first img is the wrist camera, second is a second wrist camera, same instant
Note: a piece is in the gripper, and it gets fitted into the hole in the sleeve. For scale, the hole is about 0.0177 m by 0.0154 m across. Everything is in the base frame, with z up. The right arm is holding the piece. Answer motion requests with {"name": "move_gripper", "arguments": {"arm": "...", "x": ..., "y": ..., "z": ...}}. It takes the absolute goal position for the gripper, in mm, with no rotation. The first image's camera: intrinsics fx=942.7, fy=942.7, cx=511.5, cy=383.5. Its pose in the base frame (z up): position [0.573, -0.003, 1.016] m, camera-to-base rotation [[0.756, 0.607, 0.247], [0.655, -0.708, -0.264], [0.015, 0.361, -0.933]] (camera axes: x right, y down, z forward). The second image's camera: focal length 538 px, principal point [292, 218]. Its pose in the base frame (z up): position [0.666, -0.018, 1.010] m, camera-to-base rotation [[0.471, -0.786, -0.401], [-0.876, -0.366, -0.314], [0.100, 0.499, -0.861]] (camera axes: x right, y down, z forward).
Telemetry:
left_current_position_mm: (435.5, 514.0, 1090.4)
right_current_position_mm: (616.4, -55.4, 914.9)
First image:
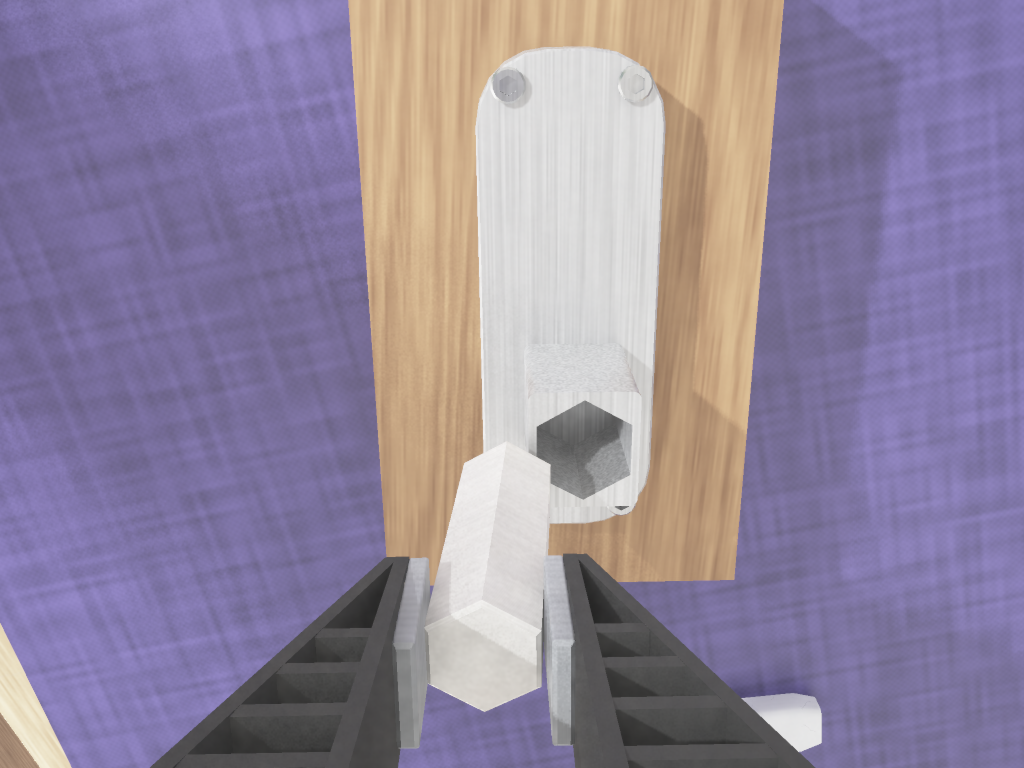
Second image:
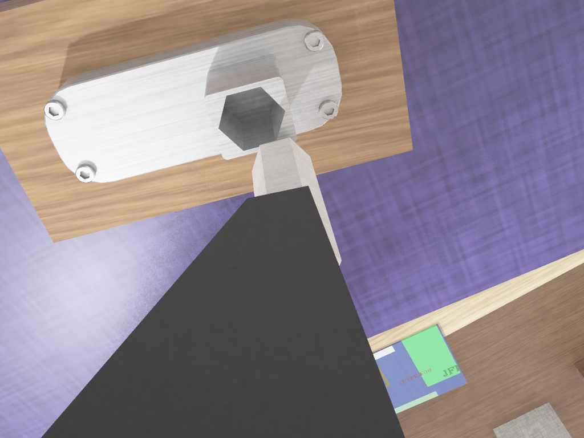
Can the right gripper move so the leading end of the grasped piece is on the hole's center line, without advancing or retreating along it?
{"name": "move_gripper", "arguments": {"arm": "right", "x": 622.8, "y": -43.9, "z": 914.9}}
